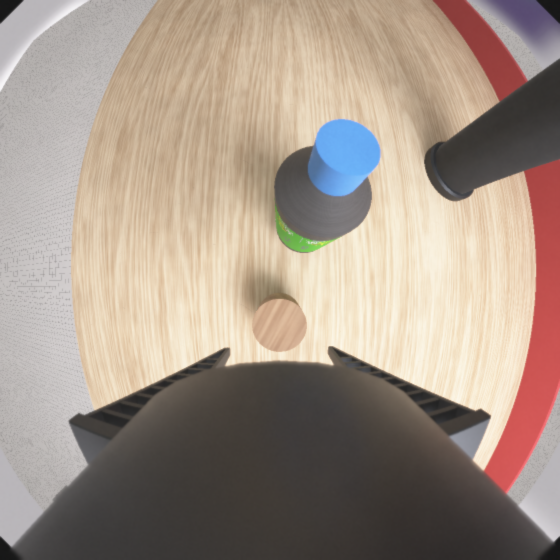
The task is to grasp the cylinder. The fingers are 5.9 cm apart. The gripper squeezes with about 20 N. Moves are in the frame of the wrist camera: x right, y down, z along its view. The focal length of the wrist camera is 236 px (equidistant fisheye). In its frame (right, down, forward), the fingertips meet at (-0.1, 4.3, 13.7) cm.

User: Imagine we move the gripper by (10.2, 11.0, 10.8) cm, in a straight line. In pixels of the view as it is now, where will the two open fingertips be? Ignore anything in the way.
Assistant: (340, 409) and (385, 403)

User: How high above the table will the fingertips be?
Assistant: 2.7 cm

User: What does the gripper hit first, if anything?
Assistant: Nothing

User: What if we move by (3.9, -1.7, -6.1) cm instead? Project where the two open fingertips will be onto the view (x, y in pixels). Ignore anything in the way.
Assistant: (306, 357) and (449, 342)

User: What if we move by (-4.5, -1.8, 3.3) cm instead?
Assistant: (182, 312) and (258, 313)

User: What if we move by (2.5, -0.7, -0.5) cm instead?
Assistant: (271, 343) and (370, 339)

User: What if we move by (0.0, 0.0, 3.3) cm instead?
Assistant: (239, 338) and (319, 337)

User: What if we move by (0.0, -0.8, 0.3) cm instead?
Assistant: (230, 337) and (327, 336)

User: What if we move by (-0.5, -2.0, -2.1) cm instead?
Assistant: (211, 324) and (327, 323)

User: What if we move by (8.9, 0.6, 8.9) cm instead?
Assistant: (339, 329) and (392, 326)
